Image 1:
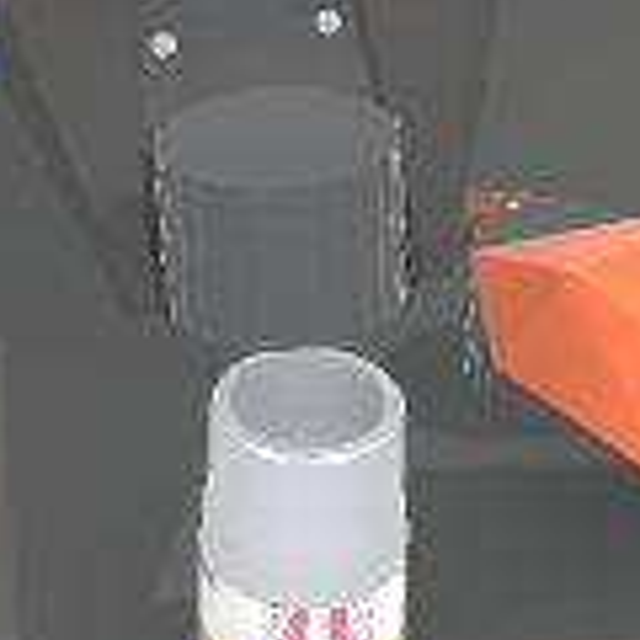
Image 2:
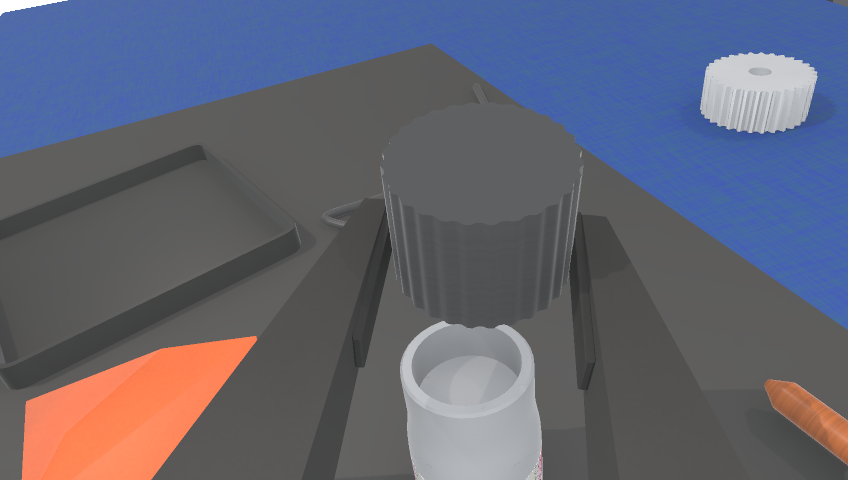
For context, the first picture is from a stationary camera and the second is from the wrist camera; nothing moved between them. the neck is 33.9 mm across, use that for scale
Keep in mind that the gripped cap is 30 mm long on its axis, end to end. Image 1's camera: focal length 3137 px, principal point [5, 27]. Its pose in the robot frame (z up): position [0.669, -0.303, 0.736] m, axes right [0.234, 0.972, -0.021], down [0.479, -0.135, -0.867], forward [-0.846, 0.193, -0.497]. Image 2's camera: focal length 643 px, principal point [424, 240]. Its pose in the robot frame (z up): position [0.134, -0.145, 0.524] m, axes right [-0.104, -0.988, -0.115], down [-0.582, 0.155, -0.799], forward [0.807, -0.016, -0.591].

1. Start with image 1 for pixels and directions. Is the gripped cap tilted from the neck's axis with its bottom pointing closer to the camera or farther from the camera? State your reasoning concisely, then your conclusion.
Bottom at [285, 294]
20 mm back along its center line: [279, 188]
If it were straight, that would be at [288, 195]
The difference has a component of 7.5 px farther from the camera
At about 3.25 px/mm, that's 7.5 / 3.25 = 2.3 mm
Its top leans asin(2.3 / 20) = 7° that way, so its bottom points closer to the camera
Answer: closer
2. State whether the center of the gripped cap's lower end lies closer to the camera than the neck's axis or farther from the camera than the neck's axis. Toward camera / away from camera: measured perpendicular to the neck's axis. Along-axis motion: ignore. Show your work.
Image 1: bottom at [285, 294], neck at [308, 400]
Image 2: bottom at [481, 259], neck at [466, 361]
Let g be the gap along the axis, d the offset away from image 1's camera, and s the offset to the right in image 1
s ≈ -4.5 mm
In image 1 it looks 17.8 mm out along the axis: 0.8 g + 0.6 d = 17.8
In image 2 it looks 22.9 mm out along the axis: 0.68 g - 0.71 d + 0.19 s = 22.9
Solving: g = 27.6 mm, d = -7.1 mm
Answer: closer
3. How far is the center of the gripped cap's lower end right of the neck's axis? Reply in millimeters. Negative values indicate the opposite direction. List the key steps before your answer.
Bottom at [285, 294], neck at [308, 400]
Gap along the axis ≈ 27.4 mm
Pushed straight on, it lands at [281, 424]
Its miss has a component of 25.6 px left
Scale that way ≈ 5.74 px/mm
Offset = 25.6 / 5.74 = 4.5 mm
Answer: -4.5
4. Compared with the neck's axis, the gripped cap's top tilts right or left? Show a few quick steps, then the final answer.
Bottom at [285, 294]
20 mm back along its center line: [279, 188]
If it were straight, that would be at [288, 195]
The difference has a component of 9.0 px left
At about 6.01 px/mm, that's 9.0 / 6.01 = 1.5 mm
Its top leans asin(1.5 / 20) = 4° that way, so its bottom points right
Answer: left
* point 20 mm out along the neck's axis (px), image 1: [311, 307]
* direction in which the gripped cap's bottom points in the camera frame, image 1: [0.08, 0.92, 0.39]
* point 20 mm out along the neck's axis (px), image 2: [459, 302]
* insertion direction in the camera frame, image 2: [0.12, 0.80, 0.59]
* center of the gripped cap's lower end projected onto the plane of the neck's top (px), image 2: [488, 342]
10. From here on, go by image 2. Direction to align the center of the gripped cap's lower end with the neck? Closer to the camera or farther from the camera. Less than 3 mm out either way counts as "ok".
closer
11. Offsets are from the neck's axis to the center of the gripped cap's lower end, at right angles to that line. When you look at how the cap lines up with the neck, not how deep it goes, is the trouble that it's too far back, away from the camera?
Yes
